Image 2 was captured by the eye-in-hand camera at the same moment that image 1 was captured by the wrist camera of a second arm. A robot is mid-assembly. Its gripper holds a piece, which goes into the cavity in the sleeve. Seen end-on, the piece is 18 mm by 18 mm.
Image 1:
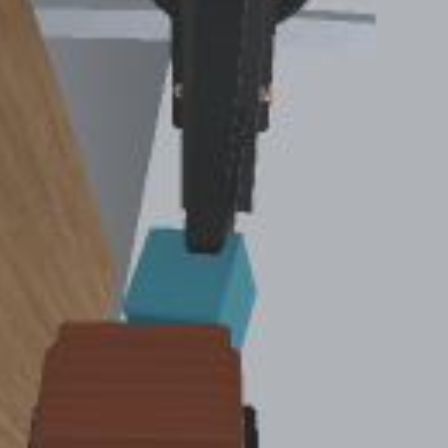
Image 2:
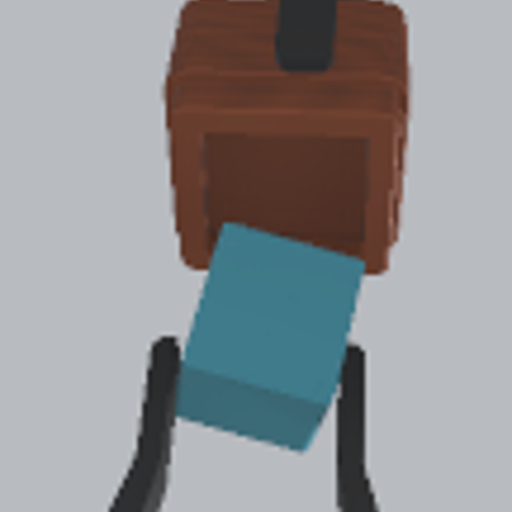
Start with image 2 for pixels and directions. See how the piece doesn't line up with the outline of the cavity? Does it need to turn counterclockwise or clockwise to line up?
counterclockwise
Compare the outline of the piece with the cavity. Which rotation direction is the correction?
Counterclockwise
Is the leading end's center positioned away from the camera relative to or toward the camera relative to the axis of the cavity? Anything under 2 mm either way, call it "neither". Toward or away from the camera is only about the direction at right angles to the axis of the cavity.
Away
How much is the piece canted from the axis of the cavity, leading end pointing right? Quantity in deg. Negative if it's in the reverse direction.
9.9
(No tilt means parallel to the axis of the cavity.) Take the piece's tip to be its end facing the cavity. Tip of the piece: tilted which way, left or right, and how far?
9.9° to the right
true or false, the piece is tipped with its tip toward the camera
true
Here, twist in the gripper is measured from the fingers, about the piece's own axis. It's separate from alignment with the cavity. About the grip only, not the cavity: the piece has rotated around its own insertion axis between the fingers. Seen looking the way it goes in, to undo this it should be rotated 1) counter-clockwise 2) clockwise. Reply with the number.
1
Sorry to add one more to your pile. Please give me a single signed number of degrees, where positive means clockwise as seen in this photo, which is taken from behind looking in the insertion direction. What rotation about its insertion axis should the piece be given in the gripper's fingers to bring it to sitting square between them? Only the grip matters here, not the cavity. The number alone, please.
-9.8
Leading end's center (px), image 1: [179, 344]
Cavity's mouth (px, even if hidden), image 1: [146, 377]
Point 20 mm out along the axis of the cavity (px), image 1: [151, 295]
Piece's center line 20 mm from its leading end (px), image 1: [205, 257]
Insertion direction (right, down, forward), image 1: [0.01, 0.70, -0.71]
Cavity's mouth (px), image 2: [284, 198]
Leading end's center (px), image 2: [284, 272]
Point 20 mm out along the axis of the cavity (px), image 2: [276, 312]
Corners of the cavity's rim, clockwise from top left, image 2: [199, 132], [370, 137], [362, 258], [206, 253]
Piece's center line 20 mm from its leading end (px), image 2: [246, 411]
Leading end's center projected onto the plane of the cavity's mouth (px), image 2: [287, 229]
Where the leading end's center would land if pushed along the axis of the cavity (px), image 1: [178, 378]
